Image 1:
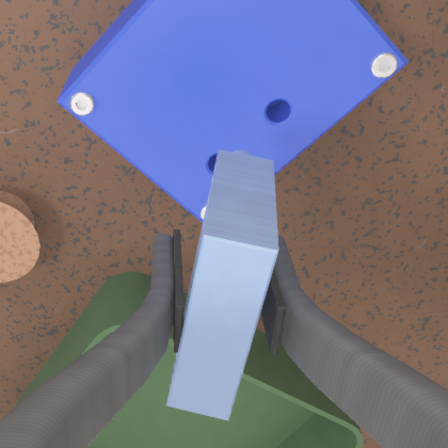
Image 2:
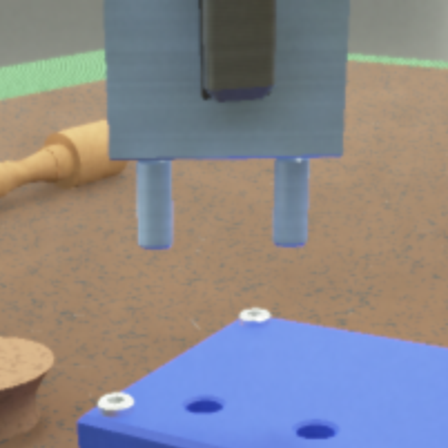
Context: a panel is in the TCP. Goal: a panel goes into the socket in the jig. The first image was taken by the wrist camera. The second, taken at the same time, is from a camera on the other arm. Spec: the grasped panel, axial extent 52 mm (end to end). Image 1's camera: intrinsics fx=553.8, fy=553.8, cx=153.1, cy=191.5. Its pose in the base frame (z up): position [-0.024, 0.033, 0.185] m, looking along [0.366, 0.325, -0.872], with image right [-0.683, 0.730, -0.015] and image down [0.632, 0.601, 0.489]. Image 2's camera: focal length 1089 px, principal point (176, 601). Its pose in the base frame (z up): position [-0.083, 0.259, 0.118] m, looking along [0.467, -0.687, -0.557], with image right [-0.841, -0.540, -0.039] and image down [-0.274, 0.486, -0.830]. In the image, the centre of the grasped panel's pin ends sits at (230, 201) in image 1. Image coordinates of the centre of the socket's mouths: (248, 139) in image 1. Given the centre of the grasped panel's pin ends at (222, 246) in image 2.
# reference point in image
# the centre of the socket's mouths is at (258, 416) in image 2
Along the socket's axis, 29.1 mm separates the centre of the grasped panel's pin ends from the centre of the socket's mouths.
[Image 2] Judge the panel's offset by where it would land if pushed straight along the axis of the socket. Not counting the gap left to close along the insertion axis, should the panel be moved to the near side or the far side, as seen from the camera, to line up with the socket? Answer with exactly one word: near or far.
near

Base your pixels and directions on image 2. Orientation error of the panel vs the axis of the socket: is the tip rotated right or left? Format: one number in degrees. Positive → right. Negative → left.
-1

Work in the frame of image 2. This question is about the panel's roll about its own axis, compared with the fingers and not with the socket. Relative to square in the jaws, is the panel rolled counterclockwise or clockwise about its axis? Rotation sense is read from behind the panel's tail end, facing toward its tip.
clockwise

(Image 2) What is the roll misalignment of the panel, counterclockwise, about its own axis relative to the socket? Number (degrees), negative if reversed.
35

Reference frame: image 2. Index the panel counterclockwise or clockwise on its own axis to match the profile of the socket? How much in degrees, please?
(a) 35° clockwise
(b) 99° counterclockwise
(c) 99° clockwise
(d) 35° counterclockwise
a

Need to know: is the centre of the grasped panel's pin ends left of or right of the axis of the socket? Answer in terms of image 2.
left

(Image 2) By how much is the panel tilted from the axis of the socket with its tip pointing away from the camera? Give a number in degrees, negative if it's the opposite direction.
-9

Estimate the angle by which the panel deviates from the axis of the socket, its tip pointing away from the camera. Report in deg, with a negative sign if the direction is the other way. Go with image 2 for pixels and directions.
-9
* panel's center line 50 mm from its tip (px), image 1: (217, 330)
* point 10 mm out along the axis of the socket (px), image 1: (253, 153)
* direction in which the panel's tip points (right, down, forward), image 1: [0.17, -0.43, 0.89]
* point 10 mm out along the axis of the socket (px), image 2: (258, 364)
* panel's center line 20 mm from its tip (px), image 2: (223, 121)
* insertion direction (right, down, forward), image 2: [0.04, 0.83, 0.56]
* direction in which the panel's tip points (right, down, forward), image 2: [0.01, 0.91, 0.42]
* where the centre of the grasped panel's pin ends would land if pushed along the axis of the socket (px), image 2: (225, 401)
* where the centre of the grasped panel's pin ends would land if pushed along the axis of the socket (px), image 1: (220, 152)

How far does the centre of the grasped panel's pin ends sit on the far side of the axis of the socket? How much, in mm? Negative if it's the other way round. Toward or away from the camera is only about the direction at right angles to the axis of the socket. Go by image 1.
2

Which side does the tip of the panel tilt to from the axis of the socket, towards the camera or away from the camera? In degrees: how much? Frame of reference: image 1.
away, 6°

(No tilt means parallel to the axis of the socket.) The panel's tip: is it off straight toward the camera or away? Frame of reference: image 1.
Away, by 6°.
